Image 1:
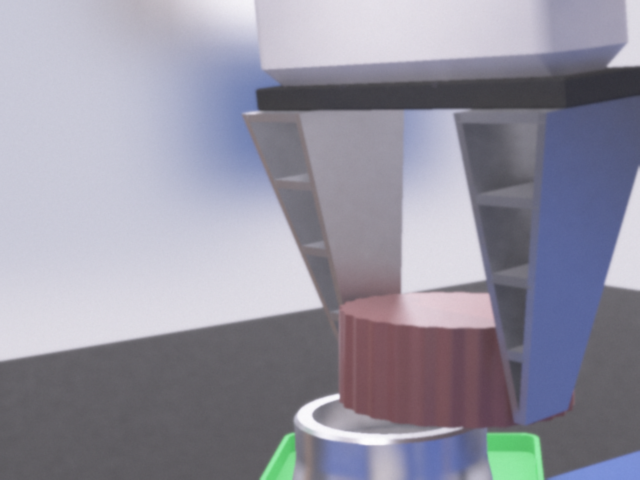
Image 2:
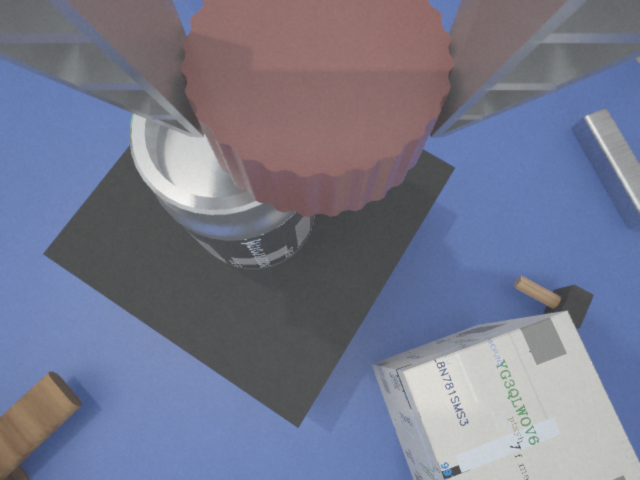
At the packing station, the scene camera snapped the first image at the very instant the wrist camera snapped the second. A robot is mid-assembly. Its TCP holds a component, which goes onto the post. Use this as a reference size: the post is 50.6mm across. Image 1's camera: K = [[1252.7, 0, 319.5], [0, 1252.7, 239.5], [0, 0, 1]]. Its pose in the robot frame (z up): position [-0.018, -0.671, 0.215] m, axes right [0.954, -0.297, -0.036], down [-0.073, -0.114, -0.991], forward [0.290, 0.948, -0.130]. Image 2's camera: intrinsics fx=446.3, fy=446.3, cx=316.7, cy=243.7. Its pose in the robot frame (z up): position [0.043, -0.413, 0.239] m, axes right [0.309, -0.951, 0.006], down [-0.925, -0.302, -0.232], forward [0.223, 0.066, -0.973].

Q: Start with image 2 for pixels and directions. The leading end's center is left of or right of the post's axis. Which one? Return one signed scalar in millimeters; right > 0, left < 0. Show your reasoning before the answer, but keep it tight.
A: Leading end at (317, 113), post at (219, 126)
Gap along the axis ≈ 8.7 mm
Pushed straight on, it lands at (316, 129)
Its miss has a component of 94.9 px right
Scale that way ≈ 3.61 px/mm
Offset = 94.9 / 3.61 = 26.3 mm
Answer: +26.3
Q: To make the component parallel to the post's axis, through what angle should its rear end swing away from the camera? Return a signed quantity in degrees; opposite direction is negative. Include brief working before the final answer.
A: If it were straight, the component would be seen about 30° from end-on
It's seen about 33° from end-on
Its rear end leans 33 - 30 = 3° farther from the camera, so its leading end points closer to the camera
Answer: -3
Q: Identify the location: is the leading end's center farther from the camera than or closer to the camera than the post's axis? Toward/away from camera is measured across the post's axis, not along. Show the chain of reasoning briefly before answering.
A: Image 2: leading end at (317, 113), post at (219, 126)
Image 1: leading end at (455, 399), post at (389, 412)
Let g be the gap along the axis, d the offset away from image 2's camera, and s the offset to the right in image 2
s ≈ 26.3 mm
In image 2 it looks -5.5 mm out along the axis: 0.5 g + 0.85 d - 0.17 s = -5.5
In image 1 it looks 2.6 mm out along the axis: 0.96 g + 0.2 d - 0.17 s = 2.6
Solving: g = 8.7 mm, d = -6.3 mm
Answer: closer
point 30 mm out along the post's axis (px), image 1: (386, 300)
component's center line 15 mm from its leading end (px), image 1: (456, 339)
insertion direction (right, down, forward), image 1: [0.04, 0.99, 0.13]
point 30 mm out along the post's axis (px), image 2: (190, 57)
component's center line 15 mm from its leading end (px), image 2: (317, 75)
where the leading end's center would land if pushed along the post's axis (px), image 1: (456, 434)
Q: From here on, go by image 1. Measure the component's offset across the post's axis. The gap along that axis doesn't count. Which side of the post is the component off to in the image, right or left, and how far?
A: Right, 16.6 mm
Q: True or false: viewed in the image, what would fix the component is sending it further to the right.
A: False
